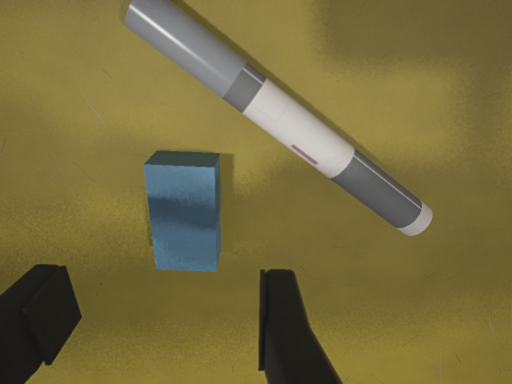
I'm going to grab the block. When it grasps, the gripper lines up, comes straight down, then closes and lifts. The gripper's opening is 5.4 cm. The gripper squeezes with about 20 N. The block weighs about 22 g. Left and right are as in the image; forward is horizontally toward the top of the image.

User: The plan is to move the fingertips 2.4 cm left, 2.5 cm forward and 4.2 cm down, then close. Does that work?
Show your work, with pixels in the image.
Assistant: Open fingertips: (53, 161) and (196, 163)
Their height above the table: 2.2 cm
Way in: clear.
Between the pads: nothing. They close 0.4 cm short of it.
Answer: No.

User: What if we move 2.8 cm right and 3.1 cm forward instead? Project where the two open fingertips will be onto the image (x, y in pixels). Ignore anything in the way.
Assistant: (154, 197) and (372, 201)

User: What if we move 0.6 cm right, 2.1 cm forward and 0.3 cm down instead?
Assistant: (83, 226) and (282, 230)

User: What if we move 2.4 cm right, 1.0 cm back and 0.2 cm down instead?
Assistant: (161, 313) and (336, 317)

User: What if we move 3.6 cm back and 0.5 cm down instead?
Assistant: (107, 359) and (259, 363)

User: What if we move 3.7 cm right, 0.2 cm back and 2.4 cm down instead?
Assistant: (213, 249) and (364, 253)

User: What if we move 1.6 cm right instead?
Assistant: (128, 292) and (313, 296)
